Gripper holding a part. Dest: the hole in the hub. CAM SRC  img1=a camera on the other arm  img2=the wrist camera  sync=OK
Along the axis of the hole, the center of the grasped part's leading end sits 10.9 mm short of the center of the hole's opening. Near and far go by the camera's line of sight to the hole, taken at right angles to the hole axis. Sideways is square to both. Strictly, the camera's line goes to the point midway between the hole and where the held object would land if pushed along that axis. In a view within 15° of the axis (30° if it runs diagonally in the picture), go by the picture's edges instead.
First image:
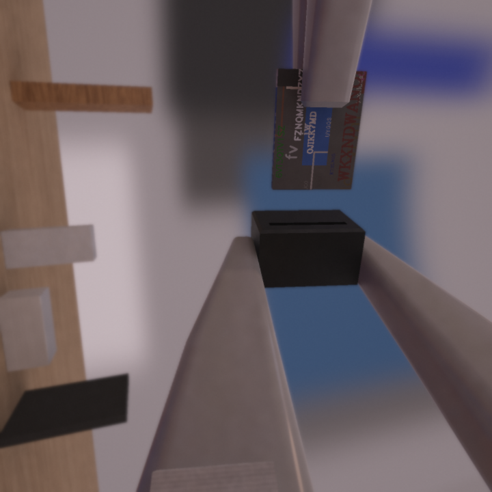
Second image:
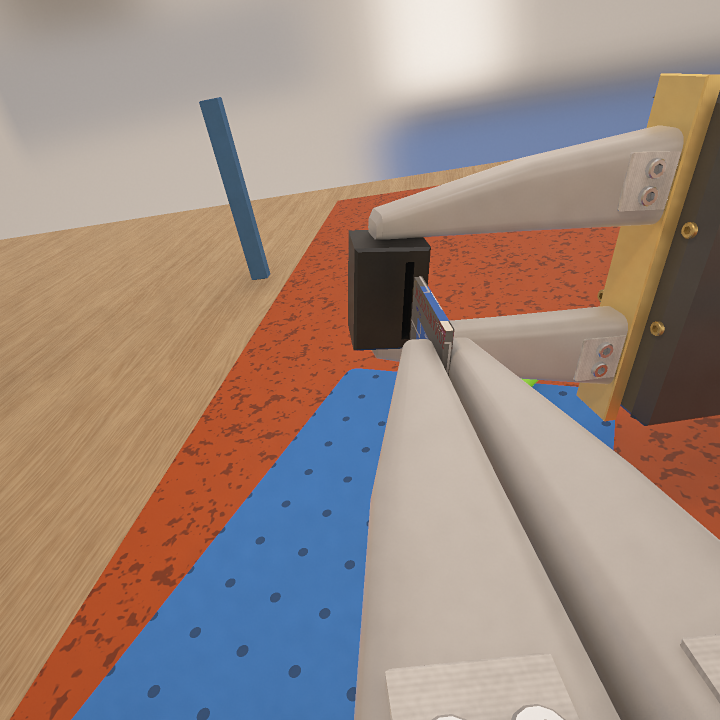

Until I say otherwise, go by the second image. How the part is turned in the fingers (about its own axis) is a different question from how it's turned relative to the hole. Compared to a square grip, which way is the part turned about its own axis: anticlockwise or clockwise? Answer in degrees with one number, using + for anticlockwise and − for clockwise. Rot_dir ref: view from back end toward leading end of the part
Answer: 0
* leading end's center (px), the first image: [311, 189]
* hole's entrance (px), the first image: [308, 223]
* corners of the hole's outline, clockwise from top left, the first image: [268, 222], [344, 221], [347, 224], [270, 225]
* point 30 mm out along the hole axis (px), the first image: [317, 121]
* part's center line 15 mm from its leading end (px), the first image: [316, 136]
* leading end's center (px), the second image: [415, 317]
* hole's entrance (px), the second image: [407, 302]
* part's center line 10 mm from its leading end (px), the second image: [423, 334]
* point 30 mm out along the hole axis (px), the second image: [431, 350]
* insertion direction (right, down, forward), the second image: [-0.11, -0.49, 0.86]
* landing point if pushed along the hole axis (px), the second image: [407, 302]
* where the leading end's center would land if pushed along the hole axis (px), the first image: [308, 223]
